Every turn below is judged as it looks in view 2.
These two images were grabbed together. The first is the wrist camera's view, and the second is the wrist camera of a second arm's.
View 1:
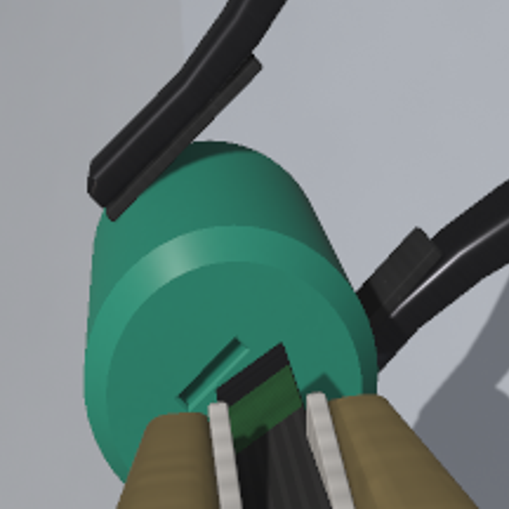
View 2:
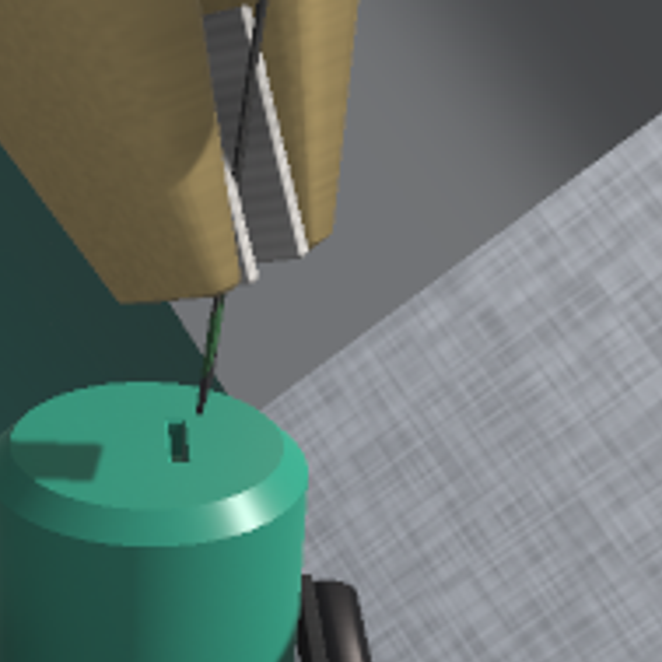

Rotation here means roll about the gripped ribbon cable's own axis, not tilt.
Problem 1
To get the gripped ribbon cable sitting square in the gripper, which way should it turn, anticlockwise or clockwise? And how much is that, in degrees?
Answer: 29 deg clockwise
